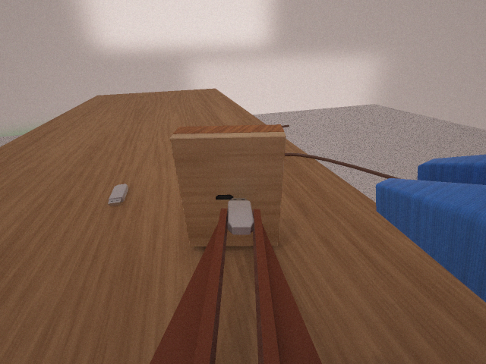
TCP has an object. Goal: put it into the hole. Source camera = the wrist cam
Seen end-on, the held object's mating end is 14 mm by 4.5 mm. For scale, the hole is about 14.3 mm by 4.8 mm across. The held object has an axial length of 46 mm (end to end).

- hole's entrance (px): [224, 197]
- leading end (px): [238, 200]
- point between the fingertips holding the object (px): [240, 213]
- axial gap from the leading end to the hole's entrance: 3.7 mm
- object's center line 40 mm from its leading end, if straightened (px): [237, 235]
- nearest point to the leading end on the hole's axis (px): [224, 199]
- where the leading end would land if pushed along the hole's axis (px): [238, 197]
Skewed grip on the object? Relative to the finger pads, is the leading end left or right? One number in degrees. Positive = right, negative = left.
-3
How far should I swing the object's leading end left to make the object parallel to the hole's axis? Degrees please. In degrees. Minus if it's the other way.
-2
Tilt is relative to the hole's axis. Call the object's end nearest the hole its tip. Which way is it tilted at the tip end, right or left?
left
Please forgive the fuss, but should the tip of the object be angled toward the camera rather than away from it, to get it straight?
Yes
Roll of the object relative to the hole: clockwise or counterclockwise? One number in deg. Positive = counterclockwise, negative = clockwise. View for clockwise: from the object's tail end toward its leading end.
-3
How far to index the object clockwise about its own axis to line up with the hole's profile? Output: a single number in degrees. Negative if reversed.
-3
